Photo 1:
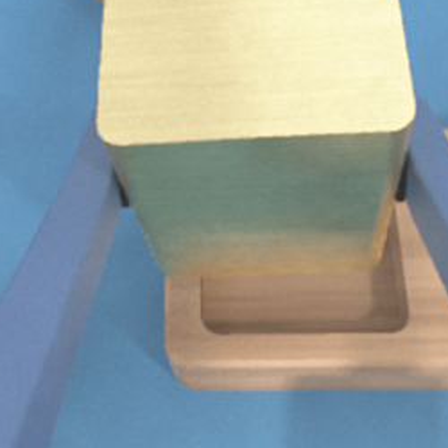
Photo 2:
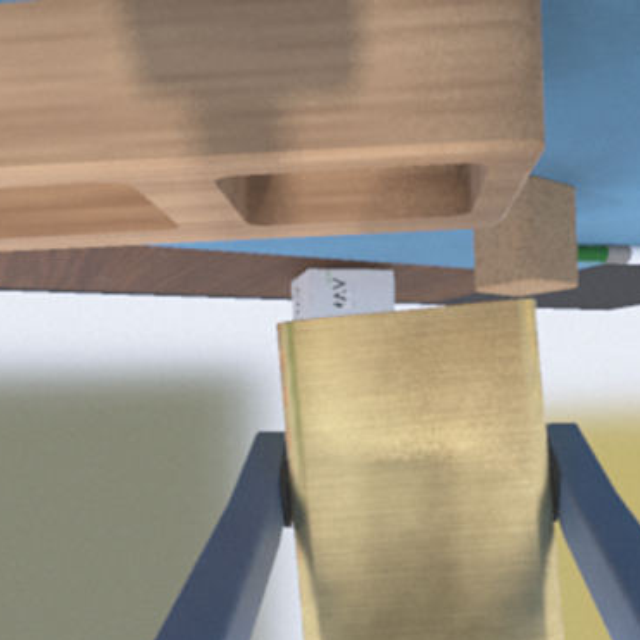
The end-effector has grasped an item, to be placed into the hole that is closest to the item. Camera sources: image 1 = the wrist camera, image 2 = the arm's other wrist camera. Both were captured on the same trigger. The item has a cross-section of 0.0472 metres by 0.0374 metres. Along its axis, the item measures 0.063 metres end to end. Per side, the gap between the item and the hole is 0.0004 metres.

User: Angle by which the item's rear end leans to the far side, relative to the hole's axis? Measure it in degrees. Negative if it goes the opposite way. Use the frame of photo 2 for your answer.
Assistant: +1
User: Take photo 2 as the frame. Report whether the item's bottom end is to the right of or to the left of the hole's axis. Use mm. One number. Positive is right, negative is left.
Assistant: +8.8
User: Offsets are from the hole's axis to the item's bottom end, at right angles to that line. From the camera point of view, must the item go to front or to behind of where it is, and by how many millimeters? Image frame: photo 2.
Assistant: To front, 6.0 mm
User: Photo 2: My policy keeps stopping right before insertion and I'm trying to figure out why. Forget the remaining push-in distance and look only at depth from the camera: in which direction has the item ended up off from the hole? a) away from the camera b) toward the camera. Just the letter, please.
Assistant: a
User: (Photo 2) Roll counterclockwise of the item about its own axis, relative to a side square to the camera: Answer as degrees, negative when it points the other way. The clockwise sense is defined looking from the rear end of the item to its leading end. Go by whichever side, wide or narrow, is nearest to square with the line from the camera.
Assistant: -1
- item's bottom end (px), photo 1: [263, 192]
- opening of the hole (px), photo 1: [299, 253]
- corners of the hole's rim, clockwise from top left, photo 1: [199, 182], [391, 178], [412, 332], [200, 334]
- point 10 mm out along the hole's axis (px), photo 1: [302, 239]
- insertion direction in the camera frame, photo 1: [0.08, 0.50, 0.86]
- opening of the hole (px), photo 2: [354, 198]
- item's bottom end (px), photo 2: [402, 320]
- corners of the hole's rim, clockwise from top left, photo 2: [209, 176], [491, 161], [469, 215], [248, 226]
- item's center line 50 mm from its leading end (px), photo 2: [423, 568]
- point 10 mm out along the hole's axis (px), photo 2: [355, 250]
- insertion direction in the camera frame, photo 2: [-0.03, -1.00, 0.00]
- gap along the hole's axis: 23.2 mm
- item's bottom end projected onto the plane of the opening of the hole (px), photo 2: [399, 204]
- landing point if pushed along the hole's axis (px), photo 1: [262, 230]
